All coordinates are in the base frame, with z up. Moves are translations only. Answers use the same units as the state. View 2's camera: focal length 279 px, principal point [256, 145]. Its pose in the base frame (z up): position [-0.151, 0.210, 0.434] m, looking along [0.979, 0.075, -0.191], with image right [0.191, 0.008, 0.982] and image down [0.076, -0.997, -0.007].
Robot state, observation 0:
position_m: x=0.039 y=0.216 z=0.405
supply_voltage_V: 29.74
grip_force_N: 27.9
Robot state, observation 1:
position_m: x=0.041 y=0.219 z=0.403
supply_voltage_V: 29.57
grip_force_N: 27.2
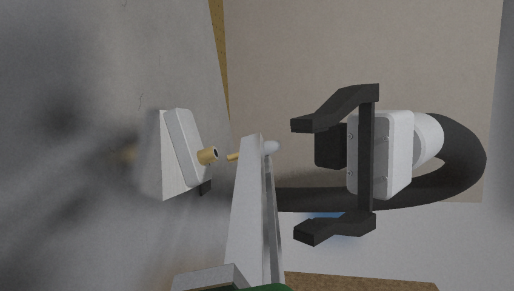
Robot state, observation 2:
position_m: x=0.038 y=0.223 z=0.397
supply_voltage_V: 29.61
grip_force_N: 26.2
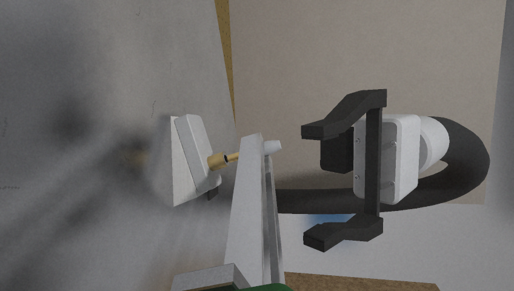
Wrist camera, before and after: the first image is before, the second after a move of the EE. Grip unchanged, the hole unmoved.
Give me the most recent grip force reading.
26.2 N
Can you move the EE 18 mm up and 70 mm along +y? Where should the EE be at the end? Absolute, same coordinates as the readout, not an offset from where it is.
x=0.038 y=0.293 z=0.415
